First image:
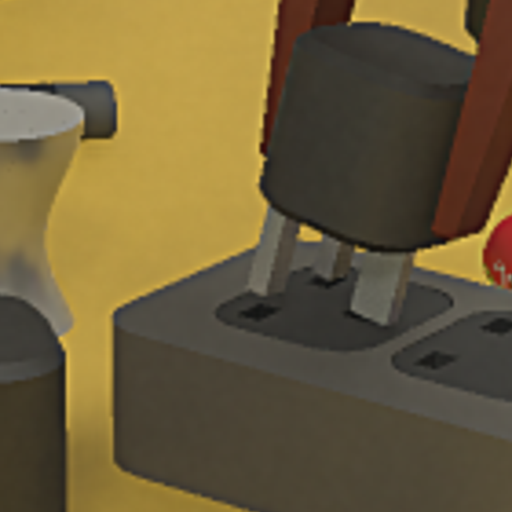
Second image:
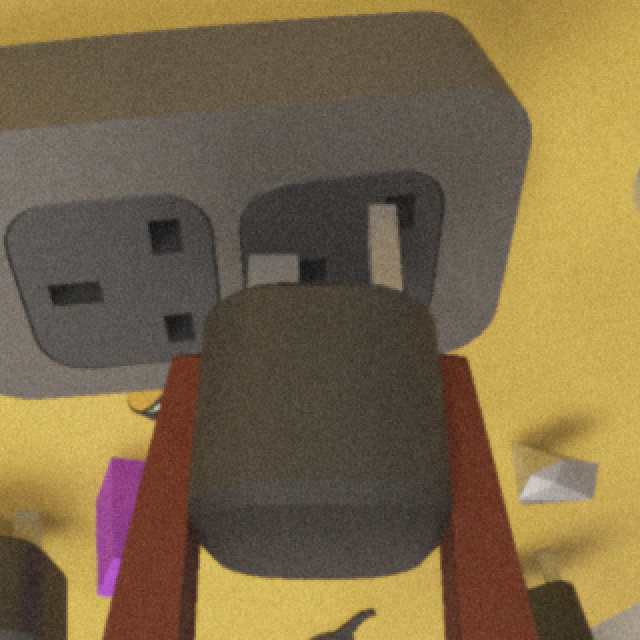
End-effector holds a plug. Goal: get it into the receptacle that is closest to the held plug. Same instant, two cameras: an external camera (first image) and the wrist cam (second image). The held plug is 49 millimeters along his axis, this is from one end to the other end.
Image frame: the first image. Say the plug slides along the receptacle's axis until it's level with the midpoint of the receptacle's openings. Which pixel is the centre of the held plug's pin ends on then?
[339, 321]
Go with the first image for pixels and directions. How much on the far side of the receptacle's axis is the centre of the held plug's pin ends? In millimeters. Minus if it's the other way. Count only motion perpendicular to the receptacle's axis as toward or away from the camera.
-7.3
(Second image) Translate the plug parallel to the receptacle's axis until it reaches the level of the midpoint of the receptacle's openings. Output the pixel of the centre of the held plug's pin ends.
[316, 246]
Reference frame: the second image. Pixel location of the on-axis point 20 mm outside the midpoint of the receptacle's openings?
[367, 353]
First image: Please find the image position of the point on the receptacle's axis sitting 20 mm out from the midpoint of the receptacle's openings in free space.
[337, 205]
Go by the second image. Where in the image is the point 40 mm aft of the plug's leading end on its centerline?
[320, 486]
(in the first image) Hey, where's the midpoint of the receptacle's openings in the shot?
[335, 307]
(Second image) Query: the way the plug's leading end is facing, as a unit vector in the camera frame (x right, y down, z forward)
[0.00, -0.70, 0.71]
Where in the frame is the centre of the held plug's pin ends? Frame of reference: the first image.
[339, 303]
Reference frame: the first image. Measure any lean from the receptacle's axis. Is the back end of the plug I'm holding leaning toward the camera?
No.
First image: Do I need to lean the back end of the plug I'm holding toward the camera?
Yes.
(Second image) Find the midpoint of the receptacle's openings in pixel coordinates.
[342, 267]
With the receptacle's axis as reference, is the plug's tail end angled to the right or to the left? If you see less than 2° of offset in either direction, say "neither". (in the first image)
Right
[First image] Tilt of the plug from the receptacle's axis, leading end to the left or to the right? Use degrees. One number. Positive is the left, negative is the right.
13
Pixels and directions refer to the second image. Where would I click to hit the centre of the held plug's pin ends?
[320, 260]
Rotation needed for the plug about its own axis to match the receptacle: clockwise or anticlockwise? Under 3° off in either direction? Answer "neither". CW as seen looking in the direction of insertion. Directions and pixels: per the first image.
neither
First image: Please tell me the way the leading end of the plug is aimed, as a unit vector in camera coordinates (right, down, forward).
[-0.28, 0.89, 0.34]
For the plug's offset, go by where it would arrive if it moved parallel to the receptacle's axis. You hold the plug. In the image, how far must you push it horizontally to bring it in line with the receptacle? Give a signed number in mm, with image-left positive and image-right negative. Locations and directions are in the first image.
+0.7 mm
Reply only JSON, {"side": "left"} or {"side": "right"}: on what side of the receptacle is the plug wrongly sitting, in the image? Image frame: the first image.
{"side": "right"}
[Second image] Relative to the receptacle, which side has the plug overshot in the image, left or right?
Left
